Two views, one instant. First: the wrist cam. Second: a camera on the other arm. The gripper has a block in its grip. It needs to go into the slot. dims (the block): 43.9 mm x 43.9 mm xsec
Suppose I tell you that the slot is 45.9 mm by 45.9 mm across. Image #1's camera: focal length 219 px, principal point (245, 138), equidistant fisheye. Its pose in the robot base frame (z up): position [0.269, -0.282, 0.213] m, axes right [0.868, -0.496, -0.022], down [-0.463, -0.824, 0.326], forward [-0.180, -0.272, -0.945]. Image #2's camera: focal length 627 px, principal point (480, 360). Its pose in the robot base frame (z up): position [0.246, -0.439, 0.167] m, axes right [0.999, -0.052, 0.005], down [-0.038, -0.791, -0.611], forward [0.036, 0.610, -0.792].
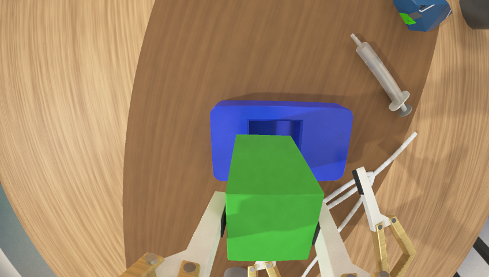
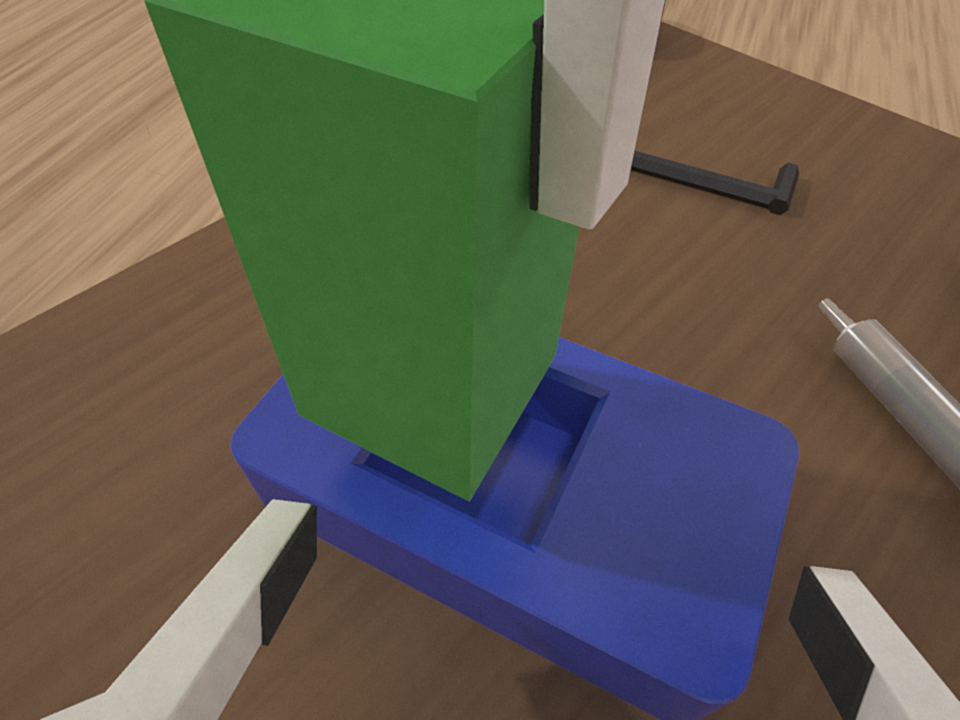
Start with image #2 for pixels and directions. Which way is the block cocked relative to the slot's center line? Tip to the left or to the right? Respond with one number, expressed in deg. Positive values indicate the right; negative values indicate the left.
-1
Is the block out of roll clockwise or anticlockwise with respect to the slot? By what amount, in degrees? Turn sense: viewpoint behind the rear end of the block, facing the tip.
clockwise, 1°
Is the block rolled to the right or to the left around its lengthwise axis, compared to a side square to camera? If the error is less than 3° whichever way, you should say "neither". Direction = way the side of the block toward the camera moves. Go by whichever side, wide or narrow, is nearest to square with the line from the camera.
left
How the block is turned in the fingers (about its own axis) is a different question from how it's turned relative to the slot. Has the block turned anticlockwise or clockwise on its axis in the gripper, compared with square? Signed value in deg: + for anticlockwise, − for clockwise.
4
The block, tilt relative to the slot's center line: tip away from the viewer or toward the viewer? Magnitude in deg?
toward, 1°
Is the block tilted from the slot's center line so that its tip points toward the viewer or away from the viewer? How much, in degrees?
toward, 1°
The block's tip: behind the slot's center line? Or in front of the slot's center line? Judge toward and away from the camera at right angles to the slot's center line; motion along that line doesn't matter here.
behind
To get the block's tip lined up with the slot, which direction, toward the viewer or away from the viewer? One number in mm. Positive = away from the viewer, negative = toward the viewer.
-1
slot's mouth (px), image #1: (274, 146)
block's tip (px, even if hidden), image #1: (262, 159)
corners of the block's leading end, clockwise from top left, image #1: (236, 134), (289, 136), (285, 182), (236, 181)
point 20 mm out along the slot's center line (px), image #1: (276, 154)
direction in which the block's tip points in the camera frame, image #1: [0.01, -0.31, 0.95]
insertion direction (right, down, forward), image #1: [0.02, -0.33, 0.95]
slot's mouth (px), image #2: (486, 425)
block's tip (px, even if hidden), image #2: (432, 385)
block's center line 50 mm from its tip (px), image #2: (421, 216)
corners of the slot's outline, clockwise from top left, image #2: (450, 333), (601, 393), (531, 541), (361, 460)
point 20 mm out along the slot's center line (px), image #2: (487, 380)
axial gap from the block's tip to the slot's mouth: 17 mm
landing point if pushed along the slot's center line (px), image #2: (436, 425)
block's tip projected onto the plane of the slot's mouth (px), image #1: (261, 151)
